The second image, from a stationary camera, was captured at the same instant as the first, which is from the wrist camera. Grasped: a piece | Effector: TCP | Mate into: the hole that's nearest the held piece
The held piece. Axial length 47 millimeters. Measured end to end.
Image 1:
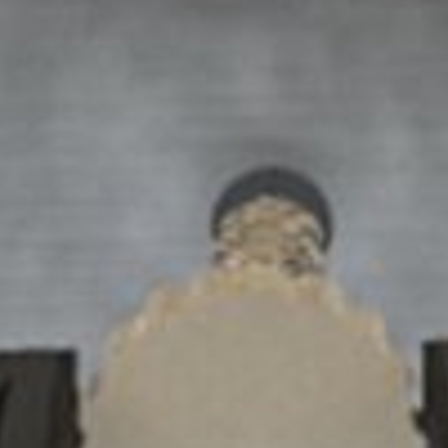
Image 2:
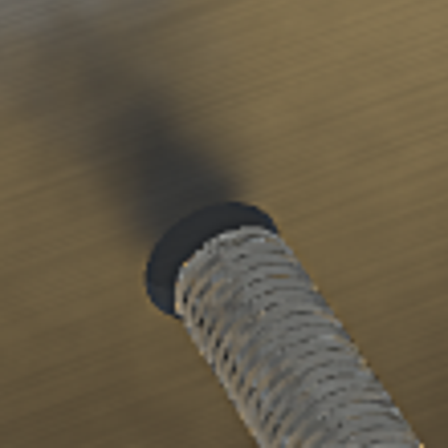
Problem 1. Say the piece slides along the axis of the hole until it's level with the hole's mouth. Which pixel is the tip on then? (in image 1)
(269, 240)
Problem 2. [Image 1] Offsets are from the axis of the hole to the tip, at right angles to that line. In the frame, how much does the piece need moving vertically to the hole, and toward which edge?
1 mm, toward the top edge
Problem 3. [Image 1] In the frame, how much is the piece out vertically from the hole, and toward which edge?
1 mm, toward the bottom edge
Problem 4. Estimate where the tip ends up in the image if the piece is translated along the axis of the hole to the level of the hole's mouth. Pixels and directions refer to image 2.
(214, 248)
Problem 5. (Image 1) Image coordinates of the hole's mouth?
(272, 226)
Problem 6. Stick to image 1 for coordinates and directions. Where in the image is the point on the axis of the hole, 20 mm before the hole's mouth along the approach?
(274, 297)
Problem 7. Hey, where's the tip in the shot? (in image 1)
(270, 250)
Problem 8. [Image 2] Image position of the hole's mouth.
(213, 261)
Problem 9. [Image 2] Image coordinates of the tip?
(231, 277)
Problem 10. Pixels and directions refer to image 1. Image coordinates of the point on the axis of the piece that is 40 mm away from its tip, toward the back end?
(254, 418)
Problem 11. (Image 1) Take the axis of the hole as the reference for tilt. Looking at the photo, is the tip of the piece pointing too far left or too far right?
It's pointing too far right.
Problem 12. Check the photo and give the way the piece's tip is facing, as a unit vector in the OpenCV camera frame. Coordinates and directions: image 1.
[0.01, -0.29, 0.96]
